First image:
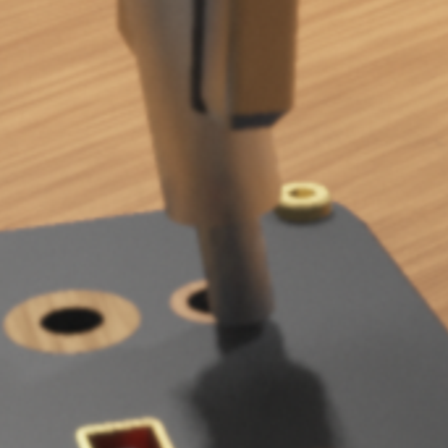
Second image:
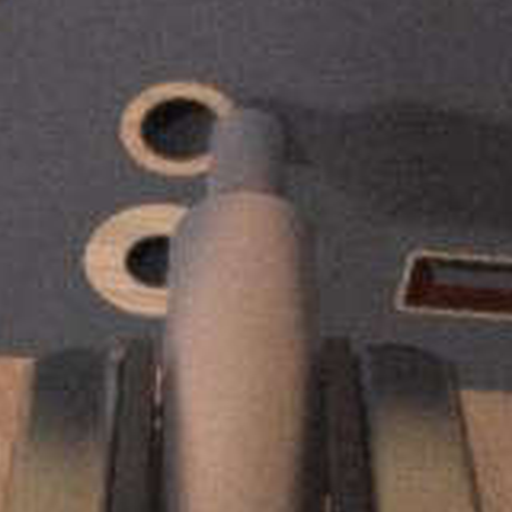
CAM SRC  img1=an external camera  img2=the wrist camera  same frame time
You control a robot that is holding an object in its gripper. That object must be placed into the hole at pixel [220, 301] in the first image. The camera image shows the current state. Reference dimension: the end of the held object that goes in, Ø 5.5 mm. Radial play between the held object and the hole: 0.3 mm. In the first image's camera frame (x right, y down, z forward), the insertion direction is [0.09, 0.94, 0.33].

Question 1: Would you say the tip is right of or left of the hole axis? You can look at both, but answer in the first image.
Right
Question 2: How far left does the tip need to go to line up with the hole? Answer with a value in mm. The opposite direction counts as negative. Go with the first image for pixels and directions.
2.1
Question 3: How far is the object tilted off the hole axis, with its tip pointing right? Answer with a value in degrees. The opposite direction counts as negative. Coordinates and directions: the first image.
7.0
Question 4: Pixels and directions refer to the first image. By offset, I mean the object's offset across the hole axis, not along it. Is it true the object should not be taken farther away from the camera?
No
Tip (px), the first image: (245, 319)
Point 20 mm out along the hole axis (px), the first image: (209, 87)
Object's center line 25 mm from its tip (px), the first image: (195, 46)
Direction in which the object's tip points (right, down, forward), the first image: [0.20, 0.93, 0.30]
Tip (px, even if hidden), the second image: (248, 127)
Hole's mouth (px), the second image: (180, 129)
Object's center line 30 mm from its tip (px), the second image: (239, 493)
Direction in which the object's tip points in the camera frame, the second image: [0.03, -0.68, 0.74]
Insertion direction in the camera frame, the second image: [-0.02, -0.59, 0.80]
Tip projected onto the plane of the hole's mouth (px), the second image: (248, 124)
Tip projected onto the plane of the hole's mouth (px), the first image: (245, 323)
